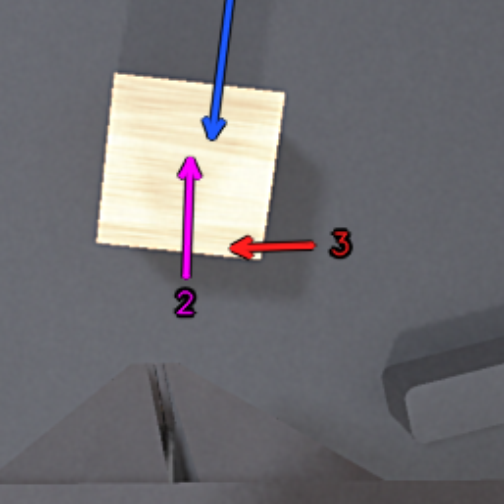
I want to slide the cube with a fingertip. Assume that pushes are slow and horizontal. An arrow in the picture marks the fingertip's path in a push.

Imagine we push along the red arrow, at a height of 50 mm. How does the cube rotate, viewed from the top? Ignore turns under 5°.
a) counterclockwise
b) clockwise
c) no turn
b
